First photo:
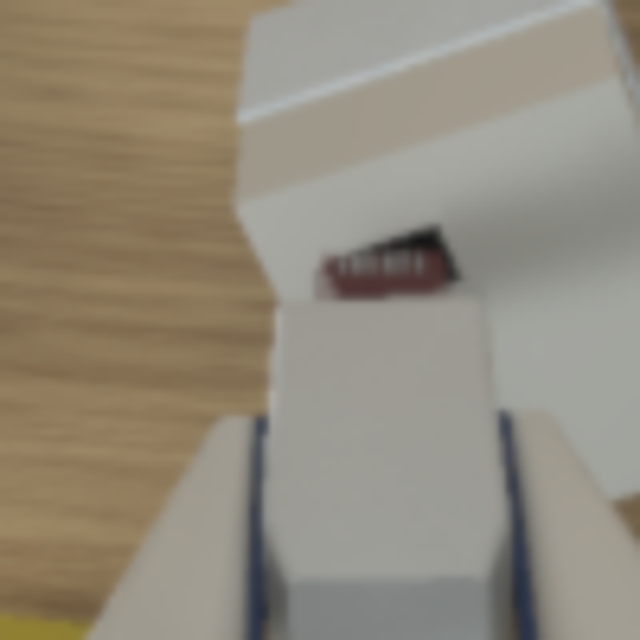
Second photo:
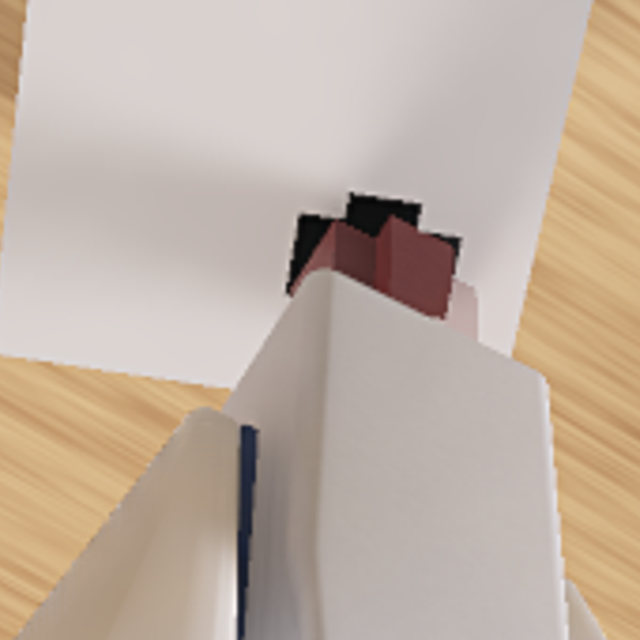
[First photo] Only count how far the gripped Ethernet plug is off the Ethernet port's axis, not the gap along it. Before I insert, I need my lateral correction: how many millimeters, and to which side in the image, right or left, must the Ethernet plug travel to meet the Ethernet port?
1.0 mm, right
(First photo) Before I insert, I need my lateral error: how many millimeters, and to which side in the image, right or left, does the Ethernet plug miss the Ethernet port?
1.0 mm, left
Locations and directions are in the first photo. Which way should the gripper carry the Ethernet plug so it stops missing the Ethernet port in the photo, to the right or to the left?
It should carry it to the right.
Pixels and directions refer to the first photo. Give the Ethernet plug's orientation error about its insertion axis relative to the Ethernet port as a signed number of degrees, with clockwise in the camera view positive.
20°
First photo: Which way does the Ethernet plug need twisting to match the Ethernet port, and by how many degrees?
Counterclockwise, 20°
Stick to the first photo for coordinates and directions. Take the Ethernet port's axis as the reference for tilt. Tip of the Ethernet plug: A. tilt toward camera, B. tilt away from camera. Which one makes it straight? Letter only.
A
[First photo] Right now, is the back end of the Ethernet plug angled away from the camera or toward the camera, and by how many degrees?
Toward the camera, 2 degrees
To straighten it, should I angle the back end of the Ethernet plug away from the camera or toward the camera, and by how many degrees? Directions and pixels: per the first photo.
Away from the camera, 2 degrees
